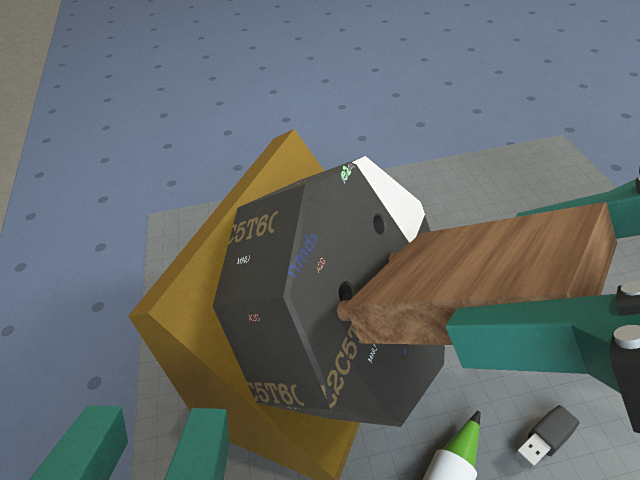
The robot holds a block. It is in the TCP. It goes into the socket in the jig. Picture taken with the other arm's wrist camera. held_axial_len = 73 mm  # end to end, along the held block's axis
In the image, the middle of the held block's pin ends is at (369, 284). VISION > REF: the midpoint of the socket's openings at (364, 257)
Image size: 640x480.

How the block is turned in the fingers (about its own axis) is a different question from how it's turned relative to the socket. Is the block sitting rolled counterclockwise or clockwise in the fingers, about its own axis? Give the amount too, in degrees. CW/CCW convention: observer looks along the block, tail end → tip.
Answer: 0 degrees
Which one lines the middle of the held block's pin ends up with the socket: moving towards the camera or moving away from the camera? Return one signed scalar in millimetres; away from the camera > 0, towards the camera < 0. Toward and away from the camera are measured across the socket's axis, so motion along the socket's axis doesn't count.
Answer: 1.4
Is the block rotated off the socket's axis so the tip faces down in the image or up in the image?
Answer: up
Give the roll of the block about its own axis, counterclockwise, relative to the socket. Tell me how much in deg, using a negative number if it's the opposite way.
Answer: -19
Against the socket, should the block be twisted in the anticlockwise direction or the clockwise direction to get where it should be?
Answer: anticlockwise
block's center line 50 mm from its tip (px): (508, 272)
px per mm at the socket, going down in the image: 2.8
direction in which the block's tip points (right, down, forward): [-0.72, 0.14, 0.68]
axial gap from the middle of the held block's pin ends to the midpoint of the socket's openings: 1.2 mm
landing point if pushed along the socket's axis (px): (366, 285)
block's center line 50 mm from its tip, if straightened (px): (509, 266)
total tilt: 2 degrees
